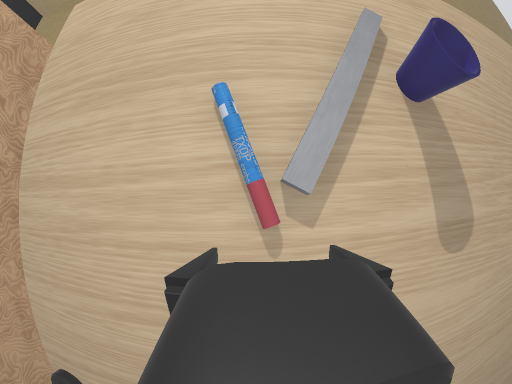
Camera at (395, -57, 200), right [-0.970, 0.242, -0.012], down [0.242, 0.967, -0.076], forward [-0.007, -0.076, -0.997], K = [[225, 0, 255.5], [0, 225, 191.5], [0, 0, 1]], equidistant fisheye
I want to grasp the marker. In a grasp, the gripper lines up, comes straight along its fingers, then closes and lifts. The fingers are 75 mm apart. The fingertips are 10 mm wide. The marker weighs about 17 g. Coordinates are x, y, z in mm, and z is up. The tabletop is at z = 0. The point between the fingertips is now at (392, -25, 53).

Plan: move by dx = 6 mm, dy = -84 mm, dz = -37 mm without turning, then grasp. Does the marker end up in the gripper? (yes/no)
no

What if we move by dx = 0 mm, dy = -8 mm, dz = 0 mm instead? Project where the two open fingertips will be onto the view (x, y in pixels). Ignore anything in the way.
(214, 242) and (326, 240)
